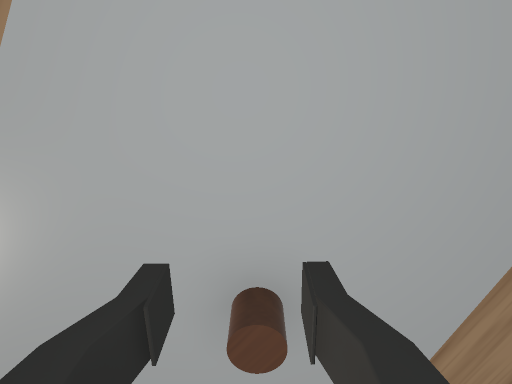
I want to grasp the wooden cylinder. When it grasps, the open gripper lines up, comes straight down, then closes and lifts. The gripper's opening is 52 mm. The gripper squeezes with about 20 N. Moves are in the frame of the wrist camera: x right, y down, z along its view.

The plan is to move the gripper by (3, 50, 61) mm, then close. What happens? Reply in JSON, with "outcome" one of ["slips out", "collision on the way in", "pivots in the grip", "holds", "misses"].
{"outcome": "holds"}
